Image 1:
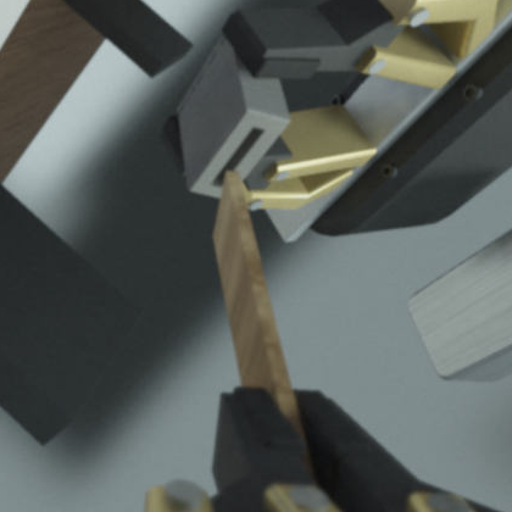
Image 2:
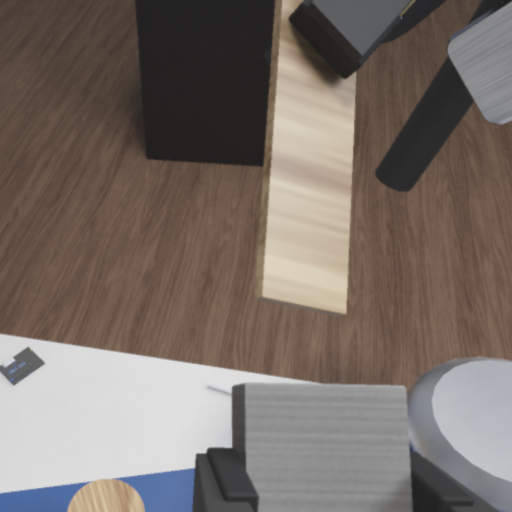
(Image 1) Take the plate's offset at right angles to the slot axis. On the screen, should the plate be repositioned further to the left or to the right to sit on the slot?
It should be repositioned further to the right.
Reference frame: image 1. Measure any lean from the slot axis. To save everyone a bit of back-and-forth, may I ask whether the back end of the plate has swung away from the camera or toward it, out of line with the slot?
Toward
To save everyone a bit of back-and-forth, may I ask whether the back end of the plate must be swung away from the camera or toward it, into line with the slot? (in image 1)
Away
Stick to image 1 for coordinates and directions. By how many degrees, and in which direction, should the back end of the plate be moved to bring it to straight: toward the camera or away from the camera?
5°, away from the camera
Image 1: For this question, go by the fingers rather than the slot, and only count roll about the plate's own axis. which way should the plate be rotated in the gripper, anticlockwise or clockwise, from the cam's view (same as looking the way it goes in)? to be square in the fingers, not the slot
clockwise
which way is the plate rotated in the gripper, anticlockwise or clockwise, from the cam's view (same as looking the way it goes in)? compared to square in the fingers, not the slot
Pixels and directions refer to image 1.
anticlockwise
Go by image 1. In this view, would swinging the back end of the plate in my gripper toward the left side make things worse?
No
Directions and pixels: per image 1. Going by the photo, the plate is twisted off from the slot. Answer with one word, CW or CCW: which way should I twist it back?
CW
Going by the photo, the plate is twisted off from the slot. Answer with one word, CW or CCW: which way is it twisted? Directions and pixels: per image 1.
CCW
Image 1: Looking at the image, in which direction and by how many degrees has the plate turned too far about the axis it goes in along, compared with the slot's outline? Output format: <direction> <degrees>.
counterclockwise 20
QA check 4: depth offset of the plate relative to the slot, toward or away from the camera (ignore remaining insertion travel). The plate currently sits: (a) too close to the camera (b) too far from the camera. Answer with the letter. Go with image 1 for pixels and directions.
a
